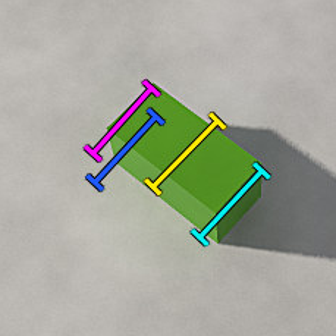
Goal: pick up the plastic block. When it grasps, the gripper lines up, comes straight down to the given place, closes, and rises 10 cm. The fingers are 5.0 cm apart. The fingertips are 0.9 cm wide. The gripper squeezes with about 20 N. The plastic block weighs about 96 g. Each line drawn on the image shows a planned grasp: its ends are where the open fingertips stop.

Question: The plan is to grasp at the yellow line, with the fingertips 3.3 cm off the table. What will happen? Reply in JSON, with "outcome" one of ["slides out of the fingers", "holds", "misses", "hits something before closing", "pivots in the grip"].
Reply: {"outcome": "holds"}
